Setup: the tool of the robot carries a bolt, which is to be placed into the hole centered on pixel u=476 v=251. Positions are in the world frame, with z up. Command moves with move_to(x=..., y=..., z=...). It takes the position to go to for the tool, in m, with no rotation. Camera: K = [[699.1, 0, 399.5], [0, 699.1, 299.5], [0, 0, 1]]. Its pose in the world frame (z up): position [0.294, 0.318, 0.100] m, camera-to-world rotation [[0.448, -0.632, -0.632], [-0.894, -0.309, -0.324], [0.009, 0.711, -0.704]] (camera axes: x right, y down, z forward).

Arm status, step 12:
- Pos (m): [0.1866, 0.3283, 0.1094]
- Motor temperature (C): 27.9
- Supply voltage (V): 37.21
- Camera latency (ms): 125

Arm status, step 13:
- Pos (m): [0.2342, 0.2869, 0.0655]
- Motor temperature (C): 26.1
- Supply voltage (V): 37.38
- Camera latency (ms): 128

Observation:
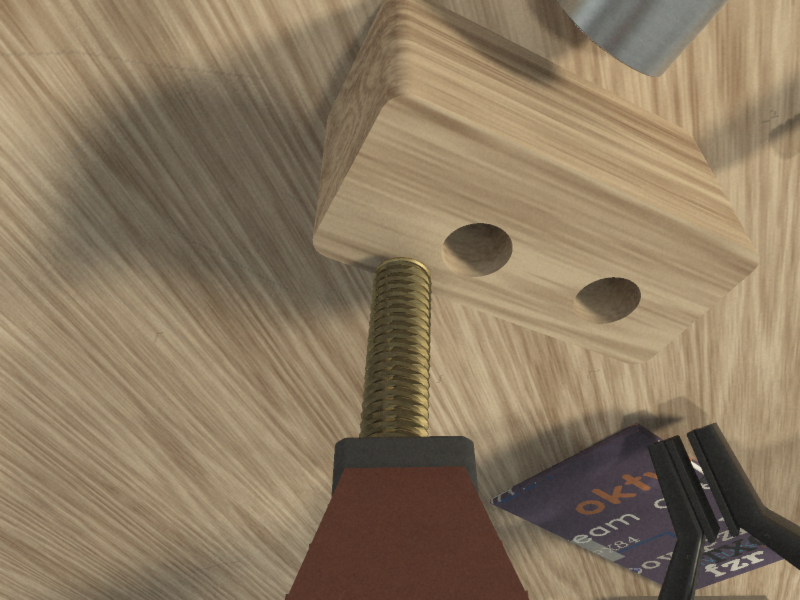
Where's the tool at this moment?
[0.2342, 0.2869, 0.0655]

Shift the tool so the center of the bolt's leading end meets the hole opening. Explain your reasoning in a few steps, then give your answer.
Now at [0.2342, 0.2869, 0.0655]
Move by [0.0074, -0.0074, -0.0012]
x: 0.2342 + 0.0074 = 0.2416
y: 0.2869 - 0.0074 = 0.2795
z: 0.0655 - 0.0012 = 0.0643
Final answer: move_to(x=0.2416, y=0.2795, z=0.0643)

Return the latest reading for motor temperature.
26.1 C

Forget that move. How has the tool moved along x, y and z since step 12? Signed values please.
[0.0476, -0.0414, -0.0439]
